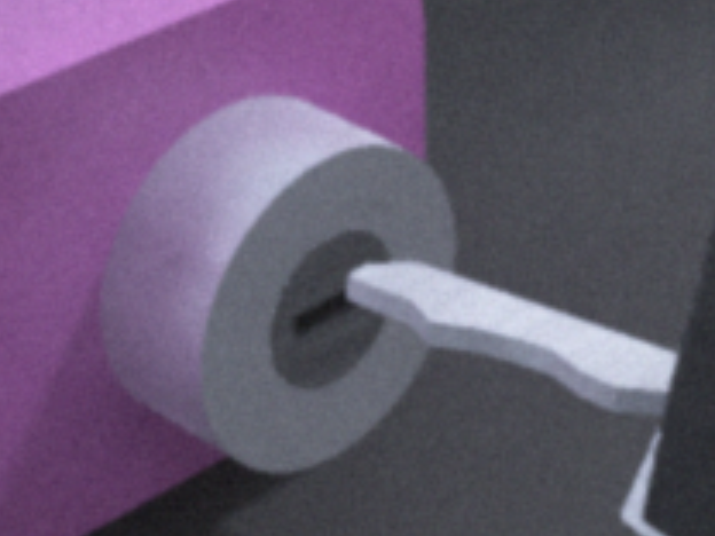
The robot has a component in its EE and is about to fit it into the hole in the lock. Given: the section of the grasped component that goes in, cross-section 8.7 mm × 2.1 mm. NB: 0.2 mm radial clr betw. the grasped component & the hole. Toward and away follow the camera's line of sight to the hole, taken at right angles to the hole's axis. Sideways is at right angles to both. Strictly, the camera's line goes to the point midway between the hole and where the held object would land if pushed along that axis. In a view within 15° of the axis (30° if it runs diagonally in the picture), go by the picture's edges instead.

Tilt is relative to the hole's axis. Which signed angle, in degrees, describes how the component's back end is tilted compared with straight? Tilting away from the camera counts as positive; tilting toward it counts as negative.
+8.6°
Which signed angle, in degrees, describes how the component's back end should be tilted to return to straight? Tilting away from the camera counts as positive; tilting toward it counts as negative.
-8.6°
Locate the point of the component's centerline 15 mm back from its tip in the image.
(512, 337)
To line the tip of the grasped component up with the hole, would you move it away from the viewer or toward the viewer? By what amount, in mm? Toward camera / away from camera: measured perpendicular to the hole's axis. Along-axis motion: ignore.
9.7 mm away
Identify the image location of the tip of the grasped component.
(356, 281)
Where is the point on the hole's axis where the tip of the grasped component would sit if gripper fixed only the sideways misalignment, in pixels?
(402, 347)
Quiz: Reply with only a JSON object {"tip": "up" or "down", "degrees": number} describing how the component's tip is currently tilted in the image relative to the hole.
{"tip": "down", "degrees": 6.9}
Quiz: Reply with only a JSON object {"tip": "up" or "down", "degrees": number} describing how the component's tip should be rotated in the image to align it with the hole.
{"tip": "up", "degrees": 6.9}
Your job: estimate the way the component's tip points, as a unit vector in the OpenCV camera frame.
[-0.85, -0.24, 0.48]
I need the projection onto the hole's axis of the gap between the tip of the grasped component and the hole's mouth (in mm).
8.5
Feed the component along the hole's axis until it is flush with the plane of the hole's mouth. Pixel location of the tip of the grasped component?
(285, 244)
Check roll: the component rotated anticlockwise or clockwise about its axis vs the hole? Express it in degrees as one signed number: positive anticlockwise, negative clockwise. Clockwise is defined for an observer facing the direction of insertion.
-7.0
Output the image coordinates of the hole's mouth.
(332, 309)
